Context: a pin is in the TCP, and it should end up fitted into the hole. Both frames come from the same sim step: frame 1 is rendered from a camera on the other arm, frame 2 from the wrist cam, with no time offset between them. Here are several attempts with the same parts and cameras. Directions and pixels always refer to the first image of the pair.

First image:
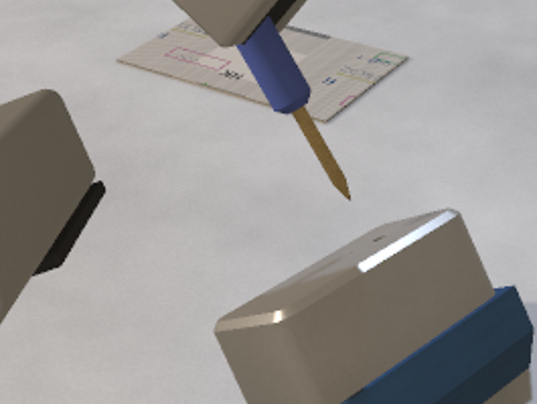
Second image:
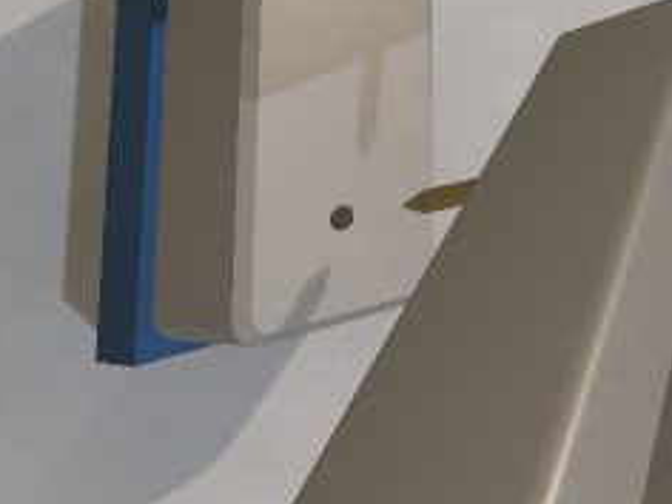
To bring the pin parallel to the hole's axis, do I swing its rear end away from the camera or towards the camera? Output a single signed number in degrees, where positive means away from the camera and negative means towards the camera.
4

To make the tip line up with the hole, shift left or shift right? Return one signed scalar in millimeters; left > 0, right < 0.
-2.4

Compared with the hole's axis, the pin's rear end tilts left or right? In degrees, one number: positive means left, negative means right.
6

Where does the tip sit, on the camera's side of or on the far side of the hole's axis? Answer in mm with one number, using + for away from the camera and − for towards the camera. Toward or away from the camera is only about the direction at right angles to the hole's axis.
1.4

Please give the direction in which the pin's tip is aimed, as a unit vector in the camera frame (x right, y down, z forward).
[0.50, 0.86, 0.15]

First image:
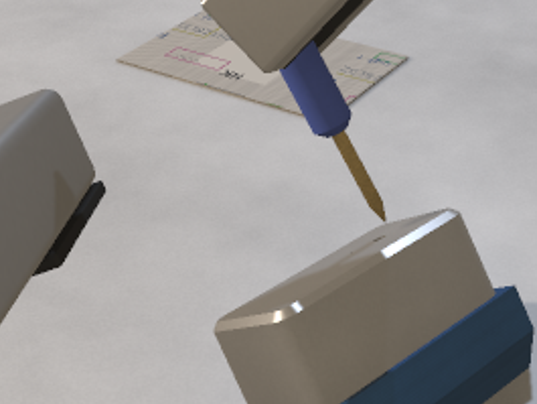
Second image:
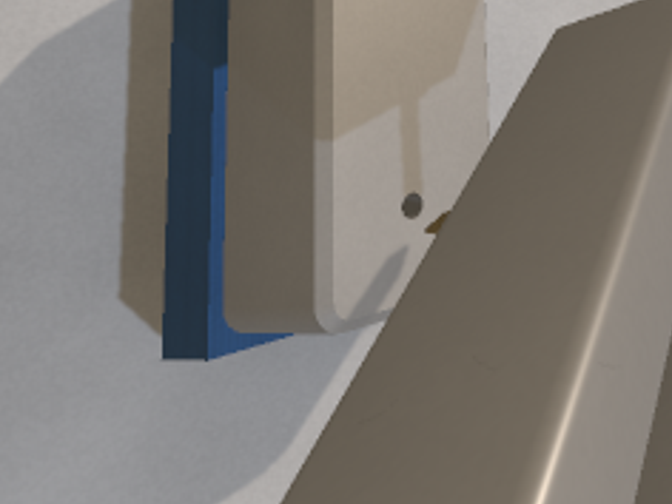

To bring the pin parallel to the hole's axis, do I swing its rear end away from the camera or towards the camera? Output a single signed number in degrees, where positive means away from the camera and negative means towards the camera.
11

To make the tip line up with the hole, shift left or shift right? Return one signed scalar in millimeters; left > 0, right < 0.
2.8

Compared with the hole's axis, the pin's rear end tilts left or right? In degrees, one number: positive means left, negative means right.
4

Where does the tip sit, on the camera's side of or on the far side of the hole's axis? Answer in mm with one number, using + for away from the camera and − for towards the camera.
2.3

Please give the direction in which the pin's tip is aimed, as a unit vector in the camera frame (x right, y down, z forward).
[0.46, 0.85, 0.26]

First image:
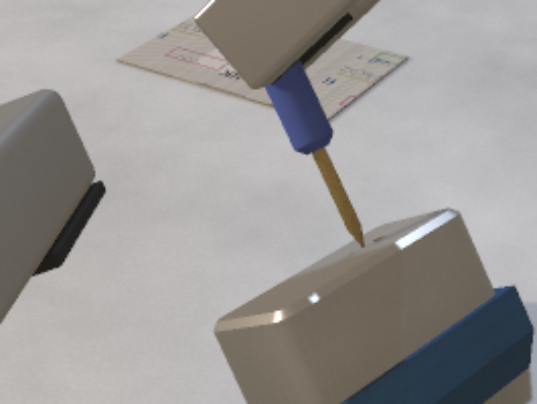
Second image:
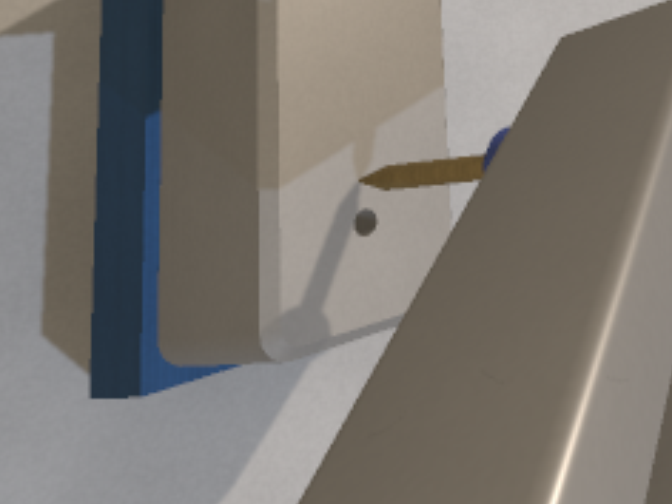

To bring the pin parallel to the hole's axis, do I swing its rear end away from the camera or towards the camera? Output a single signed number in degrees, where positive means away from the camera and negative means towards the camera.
-3

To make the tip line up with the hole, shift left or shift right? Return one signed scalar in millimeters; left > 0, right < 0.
-3.9

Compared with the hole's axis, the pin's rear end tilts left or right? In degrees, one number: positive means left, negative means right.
1

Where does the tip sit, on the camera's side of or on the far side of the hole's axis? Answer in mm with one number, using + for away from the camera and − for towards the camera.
-4.0

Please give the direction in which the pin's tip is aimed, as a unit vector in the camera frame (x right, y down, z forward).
[0.43, 0.90, 0.02]
